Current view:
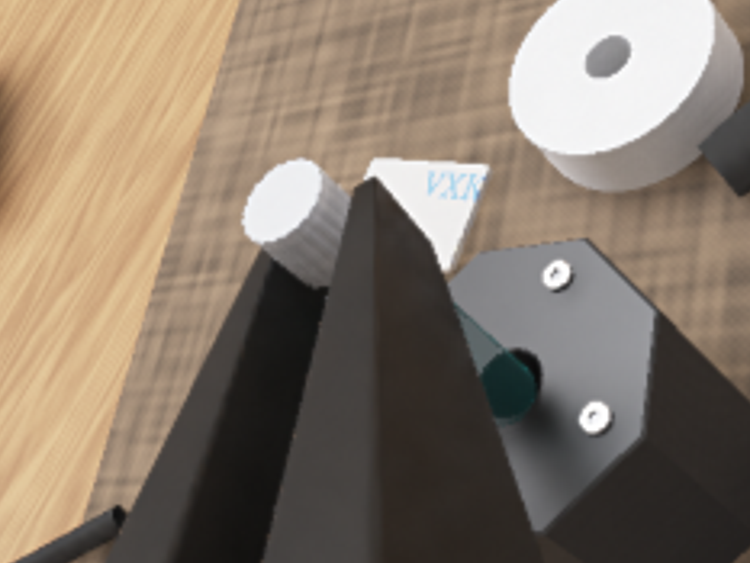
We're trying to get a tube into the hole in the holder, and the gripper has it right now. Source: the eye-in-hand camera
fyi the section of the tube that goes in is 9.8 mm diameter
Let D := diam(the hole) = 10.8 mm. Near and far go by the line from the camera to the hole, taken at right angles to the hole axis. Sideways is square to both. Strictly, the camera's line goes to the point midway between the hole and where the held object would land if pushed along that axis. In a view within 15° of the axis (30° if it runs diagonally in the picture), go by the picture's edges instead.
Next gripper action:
Swing the tube's back end 3° toward the viewer, pivoting on its leading end. Shift the tube 2 mm toward the top of the picture and 4 mm away from the viewer. Then push it straight in.
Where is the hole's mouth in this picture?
(509, 382)
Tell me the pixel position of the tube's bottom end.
(509, 398)
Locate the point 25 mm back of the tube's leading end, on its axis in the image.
(415, 315)
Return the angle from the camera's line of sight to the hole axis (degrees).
39
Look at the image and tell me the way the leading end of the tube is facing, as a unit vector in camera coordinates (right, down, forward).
[0.57, 0.54, 0.62]
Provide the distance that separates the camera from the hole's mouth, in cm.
22.9 cm
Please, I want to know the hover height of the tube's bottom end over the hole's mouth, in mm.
3
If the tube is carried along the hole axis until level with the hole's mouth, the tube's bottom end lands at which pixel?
(520, 406)
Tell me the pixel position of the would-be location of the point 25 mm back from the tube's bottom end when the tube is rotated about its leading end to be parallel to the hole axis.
(418, 324)
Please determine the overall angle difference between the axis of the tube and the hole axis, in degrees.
4
